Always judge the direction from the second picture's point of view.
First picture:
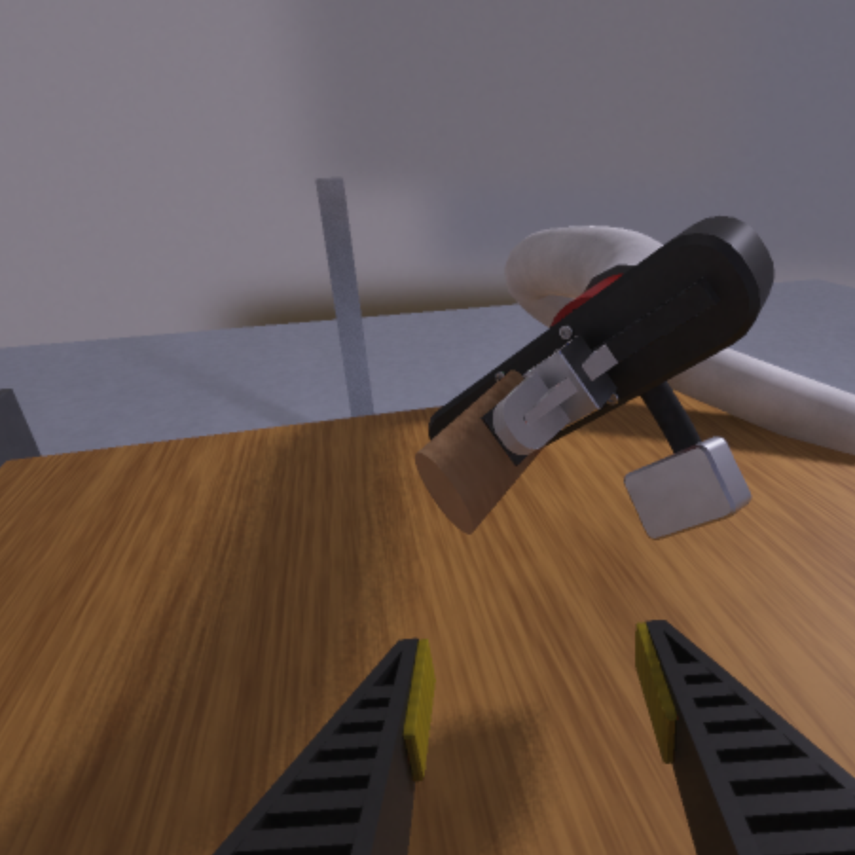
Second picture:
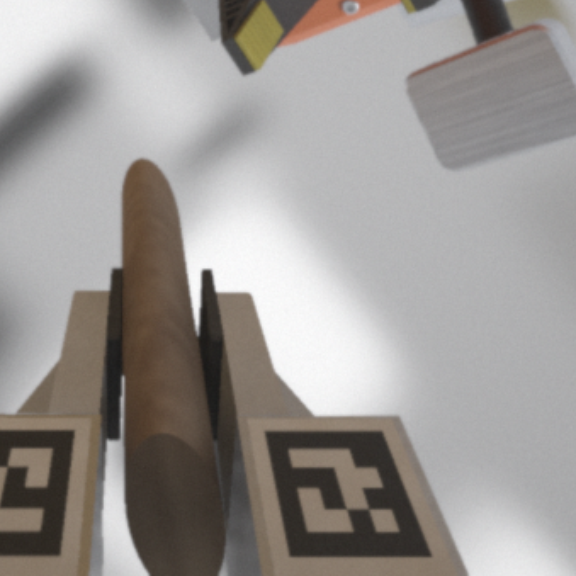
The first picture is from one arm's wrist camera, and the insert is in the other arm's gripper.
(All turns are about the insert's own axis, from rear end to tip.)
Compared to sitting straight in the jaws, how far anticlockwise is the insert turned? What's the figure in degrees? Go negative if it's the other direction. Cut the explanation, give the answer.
+9

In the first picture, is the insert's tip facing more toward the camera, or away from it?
Toward
